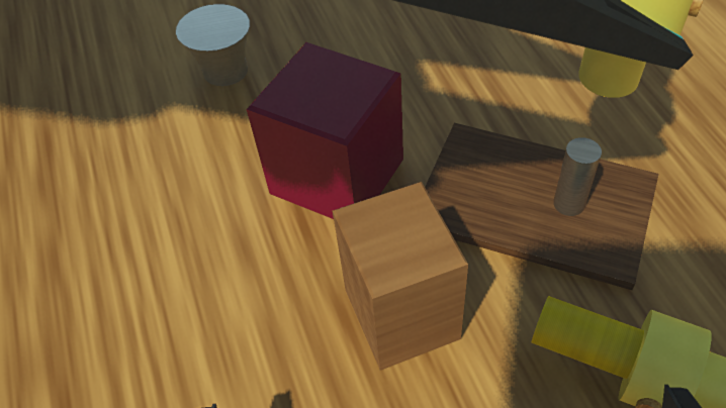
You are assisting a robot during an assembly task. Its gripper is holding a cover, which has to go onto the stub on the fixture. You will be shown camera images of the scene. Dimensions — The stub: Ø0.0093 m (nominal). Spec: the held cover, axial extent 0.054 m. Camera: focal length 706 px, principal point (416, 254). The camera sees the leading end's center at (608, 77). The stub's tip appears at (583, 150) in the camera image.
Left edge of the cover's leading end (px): (579, 71)
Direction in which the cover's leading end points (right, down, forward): [-0.01, 0.57, 0.82]
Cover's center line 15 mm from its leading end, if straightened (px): (623, 22)
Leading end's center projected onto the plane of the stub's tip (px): (584, 163)

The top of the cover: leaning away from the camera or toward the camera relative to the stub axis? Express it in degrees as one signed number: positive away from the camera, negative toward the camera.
0
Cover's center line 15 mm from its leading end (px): (625, 22)

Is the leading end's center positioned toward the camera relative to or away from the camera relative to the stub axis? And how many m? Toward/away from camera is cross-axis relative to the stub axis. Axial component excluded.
0.0046 m toward

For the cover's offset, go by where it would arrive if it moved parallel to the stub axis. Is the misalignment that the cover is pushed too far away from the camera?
No
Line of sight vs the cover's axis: 50°

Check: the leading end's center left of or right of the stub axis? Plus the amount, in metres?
0.0010 m right
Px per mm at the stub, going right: 3.8
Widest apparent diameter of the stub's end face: 35 px
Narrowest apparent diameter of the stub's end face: 25 px

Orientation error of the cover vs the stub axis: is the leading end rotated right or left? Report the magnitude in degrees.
1° left
